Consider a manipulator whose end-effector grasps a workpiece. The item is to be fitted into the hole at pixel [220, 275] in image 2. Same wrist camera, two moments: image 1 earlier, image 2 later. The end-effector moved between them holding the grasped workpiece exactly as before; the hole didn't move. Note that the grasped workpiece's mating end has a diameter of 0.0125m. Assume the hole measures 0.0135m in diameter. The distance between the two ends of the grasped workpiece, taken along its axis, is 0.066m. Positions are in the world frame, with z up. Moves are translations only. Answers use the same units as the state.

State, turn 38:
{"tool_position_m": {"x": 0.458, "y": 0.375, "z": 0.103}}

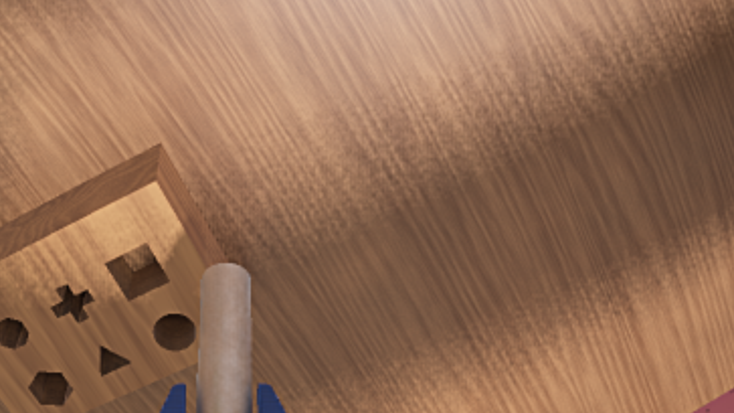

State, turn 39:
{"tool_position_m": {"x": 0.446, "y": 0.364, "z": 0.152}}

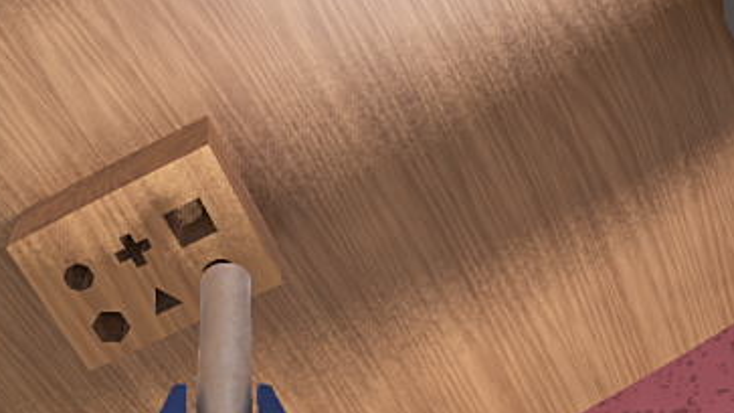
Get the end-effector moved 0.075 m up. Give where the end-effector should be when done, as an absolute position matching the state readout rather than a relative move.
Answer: {"x": 0.446, "y": 0.364, "z": 0.227}
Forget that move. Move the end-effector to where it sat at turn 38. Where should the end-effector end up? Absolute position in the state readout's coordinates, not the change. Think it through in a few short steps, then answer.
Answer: Now at {"x": 0.446, "y": 0.364, "z": 0.152}
Move by {"x": 0.012, "y": 0.011, "z": -0.049}
x: 0.446 + 0.012 = 0.458
y: 0.364 + 0.011 = 0.375
z: 0.152 - 0.049 = 0.103
Answer: {"x": 0.458, "y": 0.375, "z": 0.103}
